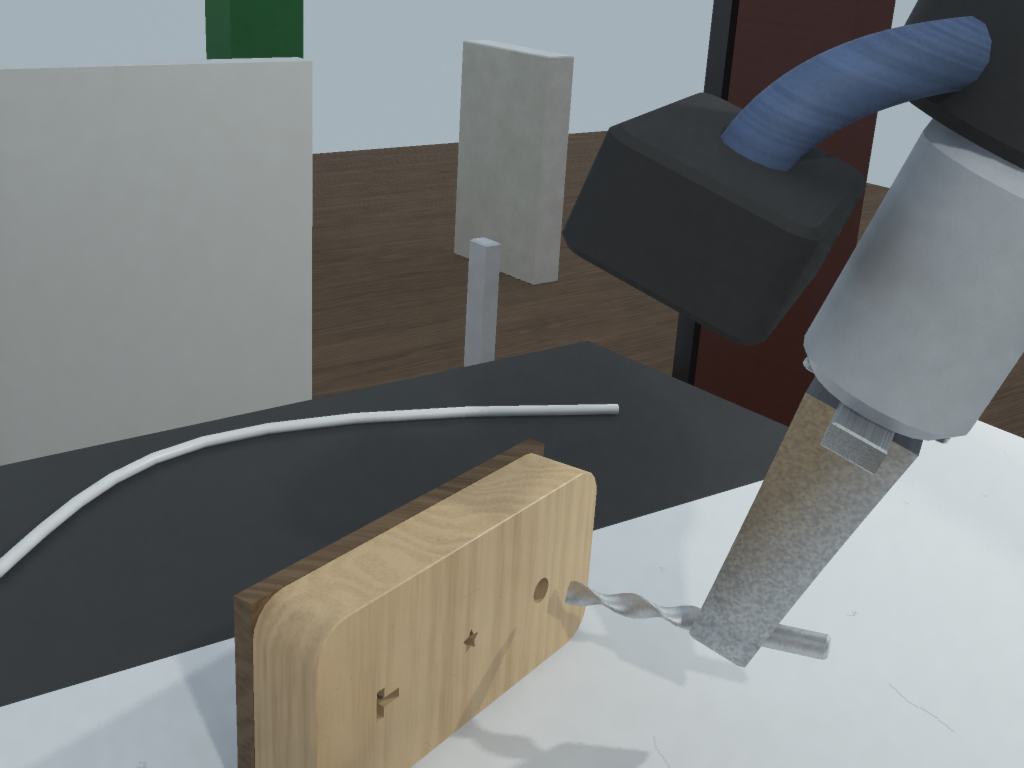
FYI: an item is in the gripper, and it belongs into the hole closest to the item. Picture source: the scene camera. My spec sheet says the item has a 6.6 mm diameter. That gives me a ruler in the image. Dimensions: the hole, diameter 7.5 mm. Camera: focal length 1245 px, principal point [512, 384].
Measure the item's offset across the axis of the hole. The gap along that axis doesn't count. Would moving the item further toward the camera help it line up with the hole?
No
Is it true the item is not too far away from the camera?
Yes
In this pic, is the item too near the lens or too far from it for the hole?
Too near
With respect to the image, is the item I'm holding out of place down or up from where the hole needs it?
up
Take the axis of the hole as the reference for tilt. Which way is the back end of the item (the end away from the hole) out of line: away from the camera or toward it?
Away from the camera
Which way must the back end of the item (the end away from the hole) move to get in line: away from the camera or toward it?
Toward it
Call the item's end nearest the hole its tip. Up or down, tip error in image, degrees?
Down 9°
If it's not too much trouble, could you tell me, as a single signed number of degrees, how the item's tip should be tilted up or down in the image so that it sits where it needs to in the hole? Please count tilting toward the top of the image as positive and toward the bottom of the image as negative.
+9°
